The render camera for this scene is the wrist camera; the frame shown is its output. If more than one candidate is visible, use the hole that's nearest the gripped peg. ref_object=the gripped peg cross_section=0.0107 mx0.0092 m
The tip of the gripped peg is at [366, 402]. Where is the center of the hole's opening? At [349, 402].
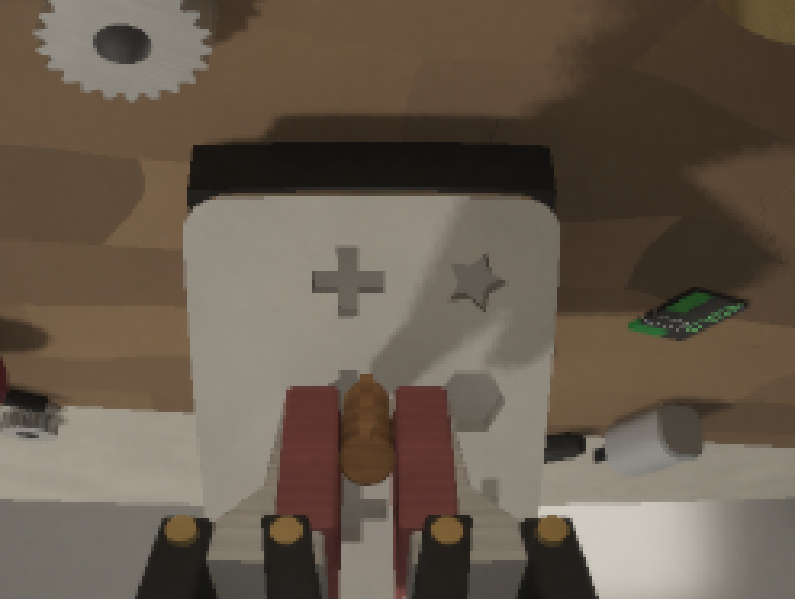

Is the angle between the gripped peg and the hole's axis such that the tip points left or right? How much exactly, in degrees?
0°
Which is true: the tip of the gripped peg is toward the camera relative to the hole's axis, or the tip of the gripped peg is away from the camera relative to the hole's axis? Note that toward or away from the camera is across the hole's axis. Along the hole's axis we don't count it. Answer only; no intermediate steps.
Toward
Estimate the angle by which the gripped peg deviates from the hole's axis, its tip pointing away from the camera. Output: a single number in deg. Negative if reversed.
0
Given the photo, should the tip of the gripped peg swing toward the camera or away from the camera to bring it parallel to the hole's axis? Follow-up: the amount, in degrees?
0°
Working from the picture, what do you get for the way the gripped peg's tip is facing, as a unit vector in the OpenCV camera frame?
[0.00, -0.37, 0.93]
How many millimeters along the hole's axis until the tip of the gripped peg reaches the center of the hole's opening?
3 mm
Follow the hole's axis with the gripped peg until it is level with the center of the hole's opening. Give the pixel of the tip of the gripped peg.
[366, 397]
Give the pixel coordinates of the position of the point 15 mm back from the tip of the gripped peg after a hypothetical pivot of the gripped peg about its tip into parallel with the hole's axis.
[366, 432]
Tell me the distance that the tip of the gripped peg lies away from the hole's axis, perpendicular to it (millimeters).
4
